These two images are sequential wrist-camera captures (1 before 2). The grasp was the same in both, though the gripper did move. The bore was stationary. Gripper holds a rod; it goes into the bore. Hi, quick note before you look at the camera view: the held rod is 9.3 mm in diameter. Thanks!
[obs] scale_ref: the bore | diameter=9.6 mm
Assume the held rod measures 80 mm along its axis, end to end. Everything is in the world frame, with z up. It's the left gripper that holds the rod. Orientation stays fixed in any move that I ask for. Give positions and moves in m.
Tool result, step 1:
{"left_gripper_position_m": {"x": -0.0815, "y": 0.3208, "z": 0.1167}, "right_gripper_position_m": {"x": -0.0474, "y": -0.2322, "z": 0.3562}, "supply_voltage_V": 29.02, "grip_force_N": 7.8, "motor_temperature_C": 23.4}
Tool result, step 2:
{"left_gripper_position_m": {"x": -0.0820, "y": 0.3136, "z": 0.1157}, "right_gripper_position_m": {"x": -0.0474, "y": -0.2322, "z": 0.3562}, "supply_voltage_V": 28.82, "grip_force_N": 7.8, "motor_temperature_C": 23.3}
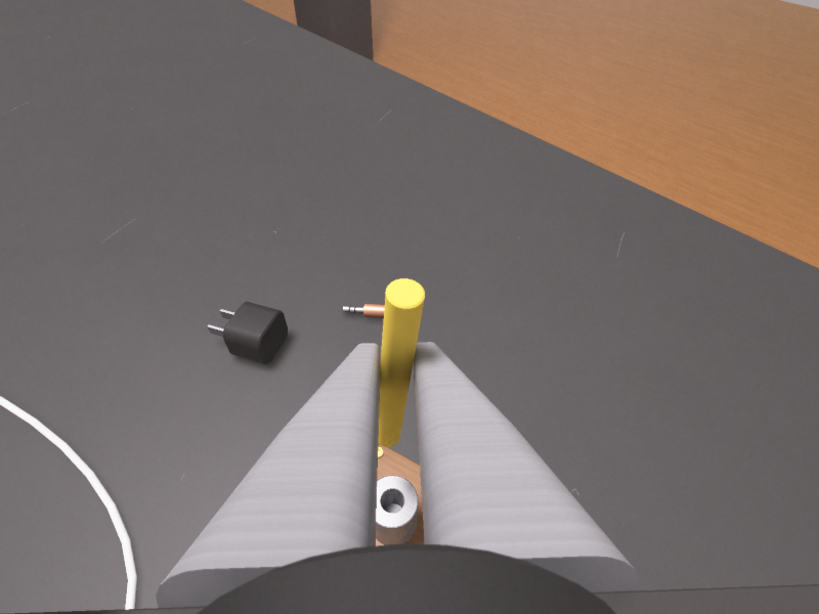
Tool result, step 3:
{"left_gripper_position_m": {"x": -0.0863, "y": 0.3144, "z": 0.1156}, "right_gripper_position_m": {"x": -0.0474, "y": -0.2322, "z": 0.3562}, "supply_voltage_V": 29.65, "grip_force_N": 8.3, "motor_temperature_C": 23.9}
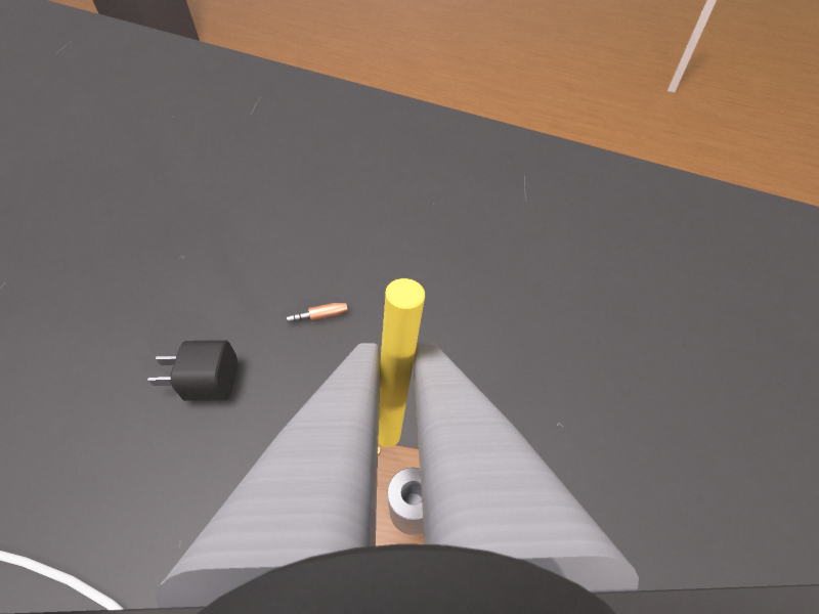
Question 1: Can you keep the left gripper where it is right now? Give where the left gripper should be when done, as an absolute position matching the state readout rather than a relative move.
{"x": -0.0863, "y": 0.3144, "z": 0.1156}
